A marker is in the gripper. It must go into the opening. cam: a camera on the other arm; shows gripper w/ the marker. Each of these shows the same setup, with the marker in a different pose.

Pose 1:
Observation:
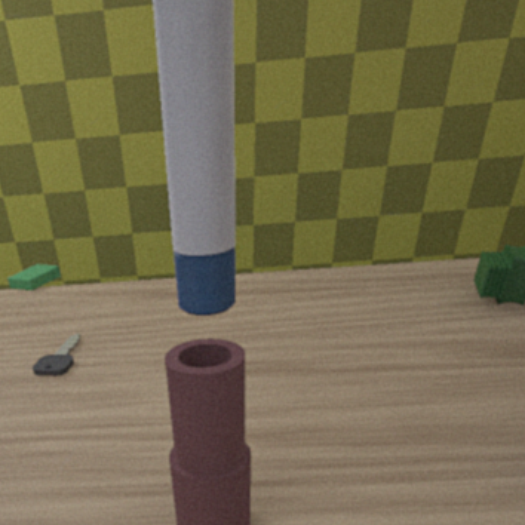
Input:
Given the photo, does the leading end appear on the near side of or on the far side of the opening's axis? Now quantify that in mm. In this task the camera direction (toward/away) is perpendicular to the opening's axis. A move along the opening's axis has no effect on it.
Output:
1.5 mm to the near side
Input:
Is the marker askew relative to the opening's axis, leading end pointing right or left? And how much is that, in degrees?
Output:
0°
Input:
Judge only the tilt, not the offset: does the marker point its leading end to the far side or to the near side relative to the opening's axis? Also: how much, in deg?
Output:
0°
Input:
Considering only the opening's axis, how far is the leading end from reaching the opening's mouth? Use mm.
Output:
14.1 mm

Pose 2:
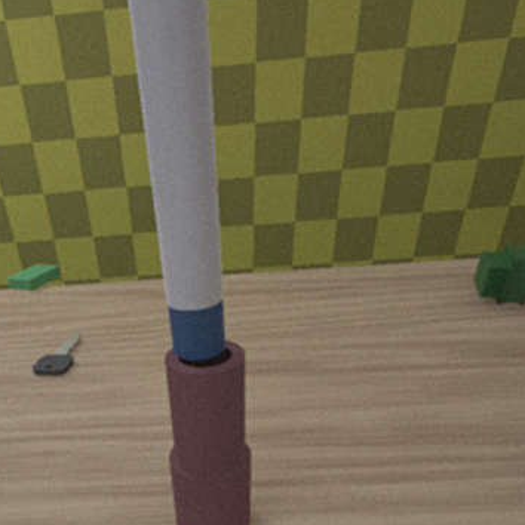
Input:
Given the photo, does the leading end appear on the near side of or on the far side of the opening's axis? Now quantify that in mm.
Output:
2.4 mm to the far side
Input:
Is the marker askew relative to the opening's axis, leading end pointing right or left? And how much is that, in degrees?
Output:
2° right
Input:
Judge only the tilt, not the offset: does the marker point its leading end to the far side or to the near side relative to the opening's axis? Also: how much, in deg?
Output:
1° to the far side
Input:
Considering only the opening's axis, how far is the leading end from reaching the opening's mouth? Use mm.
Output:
0.4 mm

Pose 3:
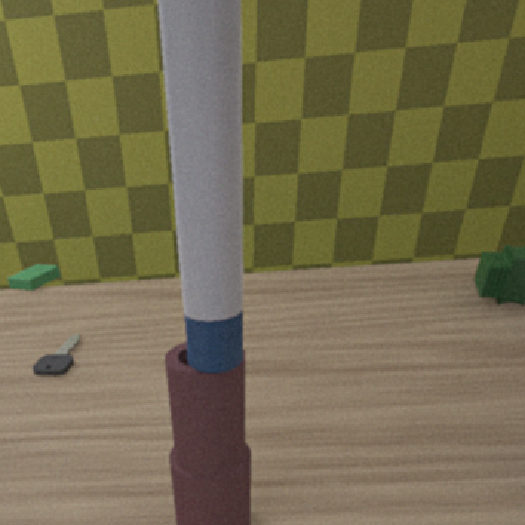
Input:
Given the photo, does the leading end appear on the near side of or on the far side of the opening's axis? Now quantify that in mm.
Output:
5.6 mm to the near side
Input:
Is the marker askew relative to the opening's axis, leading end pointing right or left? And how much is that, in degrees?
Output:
0°
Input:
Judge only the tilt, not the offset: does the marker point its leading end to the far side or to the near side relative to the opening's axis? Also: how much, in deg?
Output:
0°
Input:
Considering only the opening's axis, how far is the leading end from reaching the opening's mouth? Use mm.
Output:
0.2 mm

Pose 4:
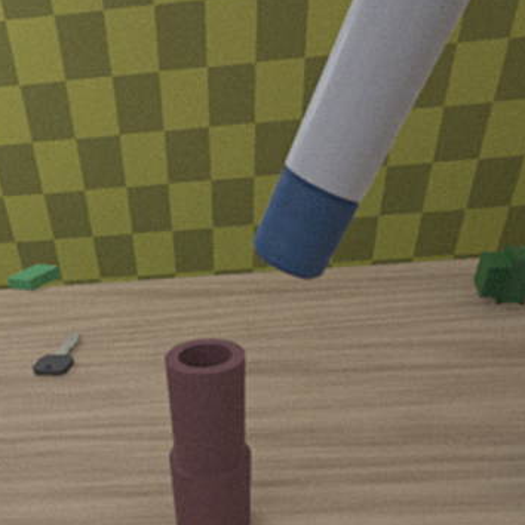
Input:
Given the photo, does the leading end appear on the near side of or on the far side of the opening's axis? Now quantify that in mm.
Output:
27.9 mm to the near side
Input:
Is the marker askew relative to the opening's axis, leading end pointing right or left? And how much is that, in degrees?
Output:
24° left
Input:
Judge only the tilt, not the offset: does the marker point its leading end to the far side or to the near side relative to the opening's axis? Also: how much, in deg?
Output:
3° to the far side
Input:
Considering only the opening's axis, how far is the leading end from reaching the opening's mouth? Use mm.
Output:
31.4 mm

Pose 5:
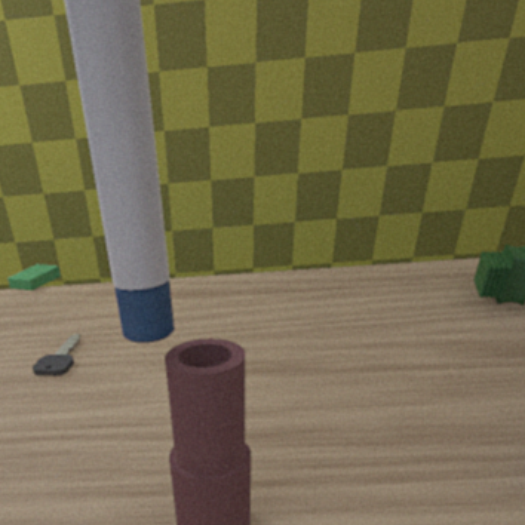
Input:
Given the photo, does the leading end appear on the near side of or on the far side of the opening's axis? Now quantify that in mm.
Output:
6.2 mm to the far side
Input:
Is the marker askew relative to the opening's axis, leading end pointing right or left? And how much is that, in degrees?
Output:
1° right
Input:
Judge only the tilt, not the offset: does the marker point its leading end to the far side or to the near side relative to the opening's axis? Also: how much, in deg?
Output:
2° to the near side
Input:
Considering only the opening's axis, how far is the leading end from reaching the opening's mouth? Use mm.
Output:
4.8 mm

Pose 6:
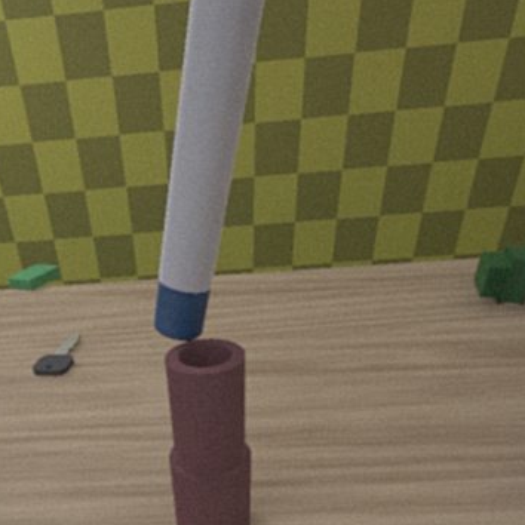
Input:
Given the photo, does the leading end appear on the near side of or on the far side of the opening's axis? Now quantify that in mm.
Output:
14.7 mm to the far side
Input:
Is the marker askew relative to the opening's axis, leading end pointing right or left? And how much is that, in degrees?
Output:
13° left
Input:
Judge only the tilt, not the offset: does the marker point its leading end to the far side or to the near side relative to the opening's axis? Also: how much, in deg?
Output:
2° to the far side
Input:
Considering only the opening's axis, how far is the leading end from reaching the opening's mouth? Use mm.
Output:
1.6 mm

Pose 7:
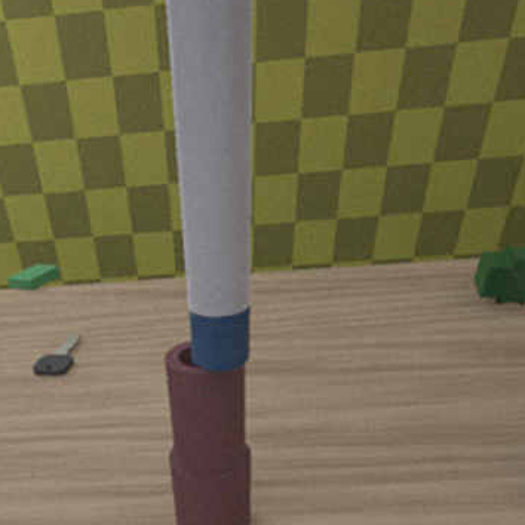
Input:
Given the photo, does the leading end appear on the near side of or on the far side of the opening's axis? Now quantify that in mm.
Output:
10.1 mm to the near side
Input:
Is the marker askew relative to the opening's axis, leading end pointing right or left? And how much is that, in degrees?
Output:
0°
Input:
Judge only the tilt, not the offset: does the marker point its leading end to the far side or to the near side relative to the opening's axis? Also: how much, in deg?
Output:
1° to the far side
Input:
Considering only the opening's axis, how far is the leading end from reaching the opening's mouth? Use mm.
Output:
3.0 mm

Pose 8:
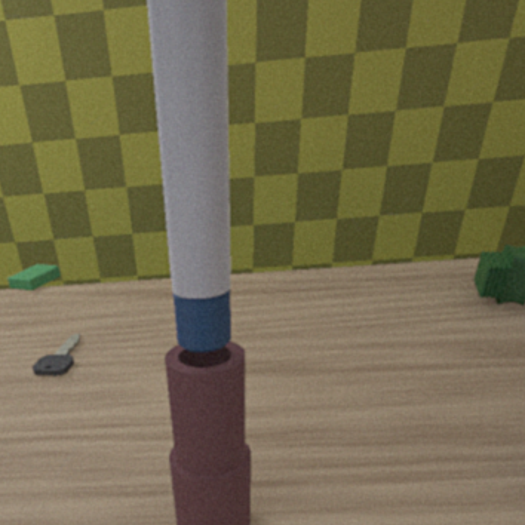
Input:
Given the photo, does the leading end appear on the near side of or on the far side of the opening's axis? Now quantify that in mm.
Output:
0.0 mm
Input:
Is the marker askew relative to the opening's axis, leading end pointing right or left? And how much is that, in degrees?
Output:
0°
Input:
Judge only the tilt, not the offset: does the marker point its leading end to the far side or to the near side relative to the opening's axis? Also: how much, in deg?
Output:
0°
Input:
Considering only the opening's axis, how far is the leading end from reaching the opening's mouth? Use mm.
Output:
3.8 mm
